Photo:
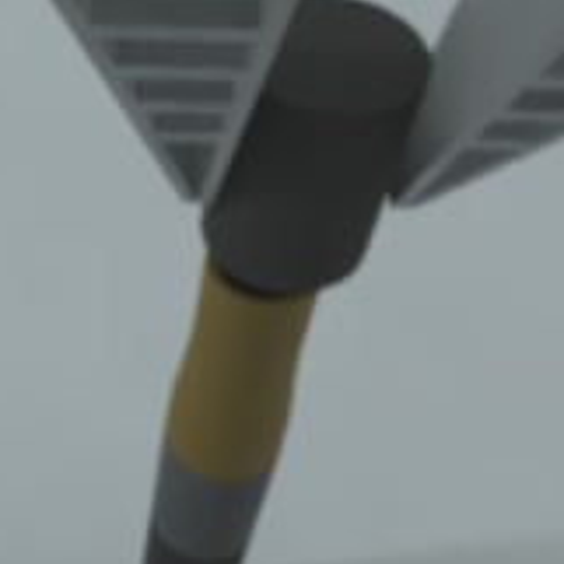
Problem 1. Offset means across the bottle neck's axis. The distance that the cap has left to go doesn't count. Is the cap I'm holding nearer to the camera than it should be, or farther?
It's farther than it should be.

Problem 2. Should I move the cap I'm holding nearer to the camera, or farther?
I should move it nearer.

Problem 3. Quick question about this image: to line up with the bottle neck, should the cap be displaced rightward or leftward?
It should be displaced leftward.

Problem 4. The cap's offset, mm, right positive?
1.4 mm

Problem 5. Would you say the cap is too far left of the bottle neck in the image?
No
